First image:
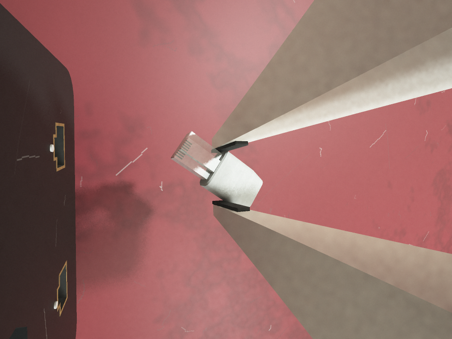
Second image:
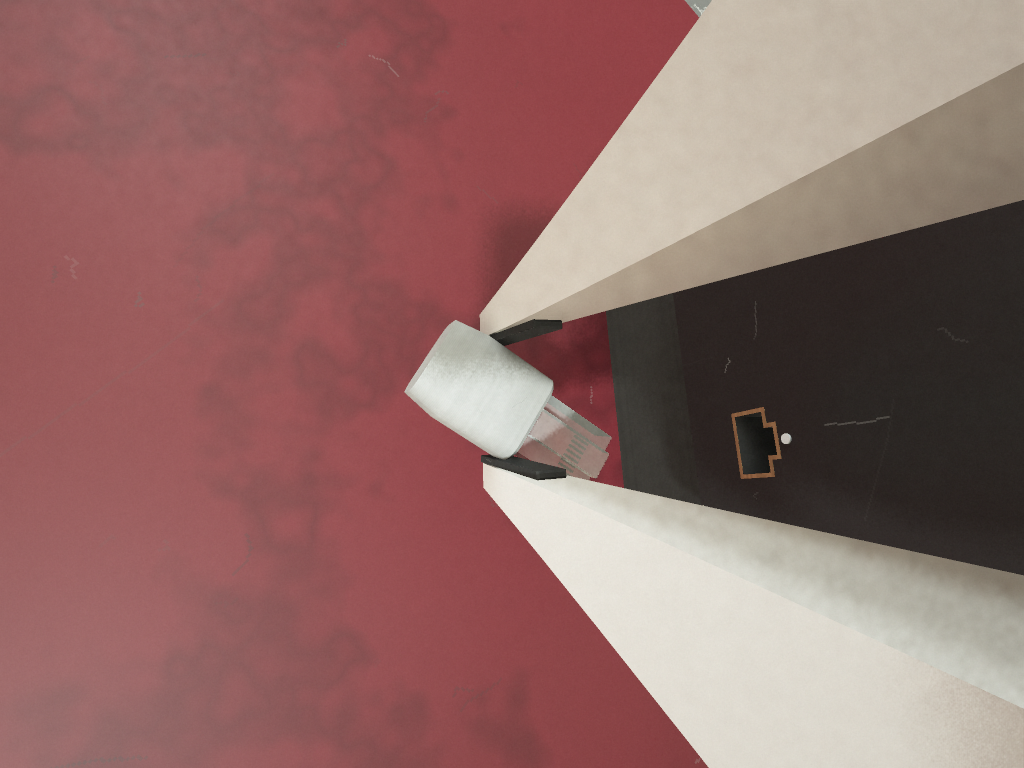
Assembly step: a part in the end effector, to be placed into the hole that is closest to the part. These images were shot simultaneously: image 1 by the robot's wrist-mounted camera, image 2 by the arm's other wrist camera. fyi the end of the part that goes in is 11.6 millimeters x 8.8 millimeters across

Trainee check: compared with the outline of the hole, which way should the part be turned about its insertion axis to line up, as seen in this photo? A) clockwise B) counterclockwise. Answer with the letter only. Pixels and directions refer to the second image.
B
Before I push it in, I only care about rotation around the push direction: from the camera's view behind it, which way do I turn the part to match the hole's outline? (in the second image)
Counterclockwise
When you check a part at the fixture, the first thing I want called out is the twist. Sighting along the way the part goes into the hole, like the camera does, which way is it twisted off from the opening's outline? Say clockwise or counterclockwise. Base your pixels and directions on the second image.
clockwise
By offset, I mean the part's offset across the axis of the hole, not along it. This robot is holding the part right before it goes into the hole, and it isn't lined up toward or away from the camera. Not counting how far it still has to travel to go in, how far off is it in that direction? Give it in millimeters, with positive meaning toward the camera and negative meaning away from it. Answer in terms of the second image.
-3.1 mm
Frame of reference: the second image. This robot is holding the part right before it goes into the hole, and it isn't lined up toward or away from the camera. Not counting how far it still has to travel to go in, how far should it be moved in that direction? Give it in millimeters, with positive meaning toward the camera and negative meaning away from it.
+3.1 mm
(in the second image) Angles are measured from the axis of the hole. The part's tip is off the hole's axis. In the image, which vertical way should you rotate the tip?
Up
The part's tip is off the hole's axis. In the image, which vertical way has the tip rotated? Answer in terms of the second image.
Down
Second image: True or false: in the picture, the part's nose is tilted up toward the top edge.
False
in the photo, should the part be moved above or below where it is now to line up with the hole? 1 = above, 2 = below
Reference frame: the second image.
1
